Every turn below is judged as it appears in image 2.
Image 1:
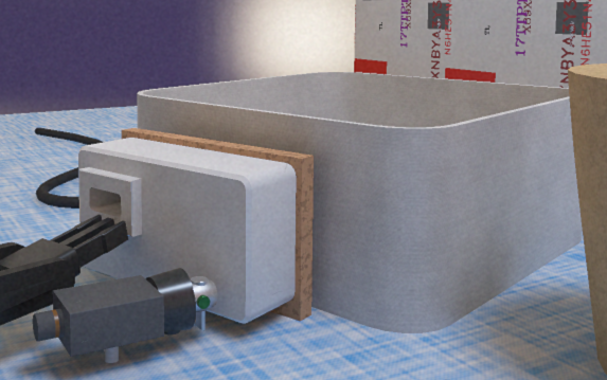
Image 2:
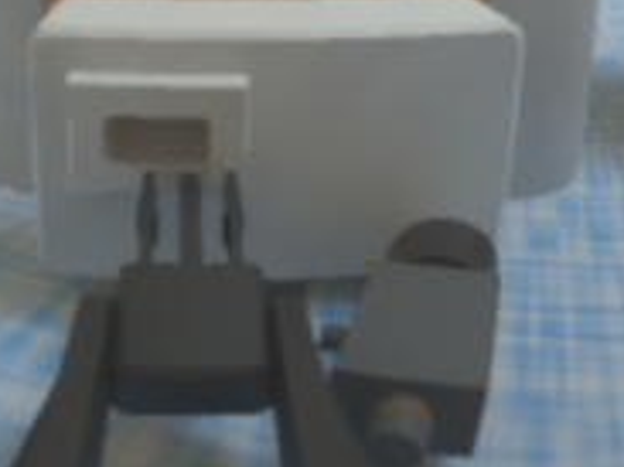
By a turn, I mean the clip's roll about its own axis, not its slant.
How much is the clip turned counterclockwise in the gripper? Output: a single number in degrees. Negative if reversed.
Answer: 0
